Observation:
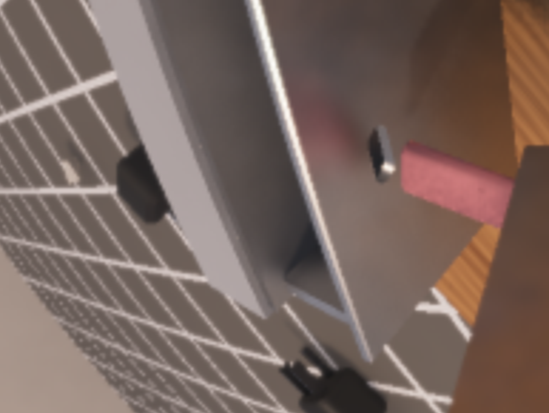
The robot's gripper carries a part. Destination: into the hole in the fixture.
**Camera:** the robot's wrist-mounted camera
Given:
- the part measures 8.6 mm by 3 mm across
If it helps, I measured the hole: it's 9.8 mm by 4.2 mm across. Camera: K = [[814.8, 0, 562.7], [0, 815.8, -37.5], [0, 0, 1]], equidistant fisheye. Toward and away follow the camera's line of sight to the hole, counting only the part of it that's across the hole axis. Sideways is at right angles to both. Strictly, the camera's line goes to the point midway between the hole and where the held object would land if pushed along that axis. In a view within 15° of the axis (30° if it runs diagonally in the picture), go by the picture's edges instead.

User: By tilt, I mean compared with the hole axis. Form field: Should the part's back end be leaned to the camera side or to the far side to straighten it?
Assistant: The back end should be leaned 10° to the camera side.

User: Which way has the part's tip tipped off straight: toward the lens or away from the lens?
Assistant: Toward the lens, by 10°.

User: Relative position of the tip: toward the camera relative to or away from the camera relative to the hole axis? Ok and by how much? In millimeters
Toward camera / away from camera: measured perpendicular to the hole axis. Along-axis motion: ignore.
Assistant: Toward, 0.5 mm

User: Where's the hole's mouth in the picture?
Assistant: (381, 154)

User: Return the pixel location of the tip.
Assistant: (405, 164)

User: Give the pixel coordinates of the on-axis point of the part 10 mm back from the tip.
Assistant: (470, 190)

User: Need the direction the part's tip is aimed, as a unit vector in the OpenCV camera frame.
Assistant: [-0.93, -0.26, 0.27]

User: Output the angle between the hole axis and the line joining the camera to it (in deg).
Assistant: 57°

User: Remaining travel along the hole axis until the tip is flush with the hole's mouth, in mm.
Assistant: 4.5 mm

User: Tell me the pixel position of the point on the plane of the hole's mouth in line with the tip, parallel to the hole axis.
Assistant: (379, 154)

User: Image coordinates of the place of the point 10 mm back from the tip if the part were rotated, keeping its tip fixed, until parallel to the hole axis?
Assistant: (466, 187)

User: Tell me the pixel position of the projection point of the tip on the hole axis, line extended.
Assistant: (407, 164)
